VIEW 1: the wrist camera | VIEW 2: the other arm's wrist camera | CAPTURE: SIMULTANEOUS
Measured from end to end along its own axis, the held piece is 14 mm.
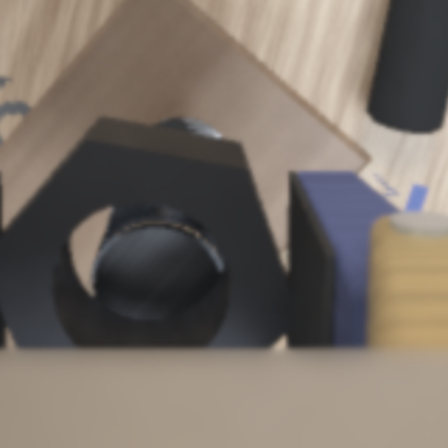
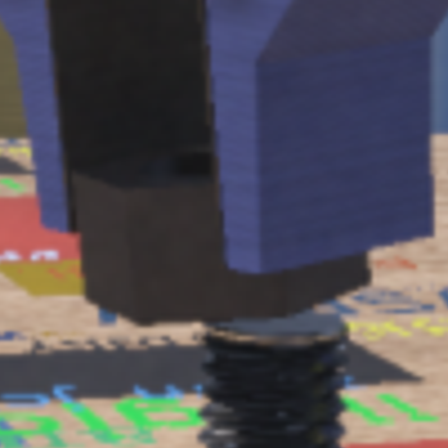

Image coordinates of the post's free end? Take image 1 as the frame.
(158, 289)

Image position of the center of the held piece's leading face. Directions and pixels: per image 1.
(148, 245)

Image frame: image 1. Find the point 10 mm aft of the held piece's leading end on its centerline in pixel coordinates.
(143, 276)

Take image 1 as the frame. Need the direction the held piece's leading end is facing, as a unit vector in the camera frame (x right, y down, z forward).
[0.00, -0.15, 0.99]

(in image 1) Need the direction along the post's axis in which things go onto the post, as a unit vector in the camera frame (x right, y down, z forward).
[0.04, -0.26, 0.97]

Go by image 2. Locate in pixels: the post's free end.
(275, 319)

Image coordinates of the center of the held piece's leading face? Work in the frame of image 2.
(227, 294)

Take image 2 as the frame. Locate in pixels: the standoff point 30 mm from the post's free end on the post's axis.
(285, 30)

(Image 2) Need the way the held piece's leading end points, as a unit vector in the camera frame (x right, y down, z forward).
[0.07, 0.97, 0.22]

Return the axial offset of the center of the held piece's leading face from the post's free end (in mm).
3.3

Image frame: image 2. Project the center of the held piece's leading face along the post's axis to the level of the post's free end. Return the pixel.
(226, 326)

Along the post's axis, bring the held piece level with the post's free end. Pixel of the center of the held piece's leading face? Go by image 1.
(151, 234)

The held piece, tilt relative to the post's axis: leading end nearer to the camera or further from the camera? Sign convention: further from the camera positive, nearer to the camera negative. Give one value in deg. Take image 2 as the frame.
1

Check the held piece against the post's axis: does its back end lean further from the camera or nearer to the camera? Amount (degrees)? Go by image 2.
1 degree nearer

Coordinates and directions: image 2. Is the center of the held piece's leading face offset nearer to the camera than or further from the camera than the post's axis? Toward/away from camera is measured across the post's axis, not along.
Nearer

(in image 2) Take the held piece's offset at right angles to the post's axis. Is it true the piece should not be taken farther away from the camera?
No

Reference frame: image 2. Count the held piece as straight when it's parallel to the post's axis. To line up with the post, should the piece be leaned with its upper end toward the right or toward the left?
Its upper end should be leaned toward the right.

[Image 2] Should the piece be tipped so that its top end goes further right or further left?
right

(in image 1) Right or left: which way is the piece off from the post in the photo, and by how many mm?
Left, 1.9 mm
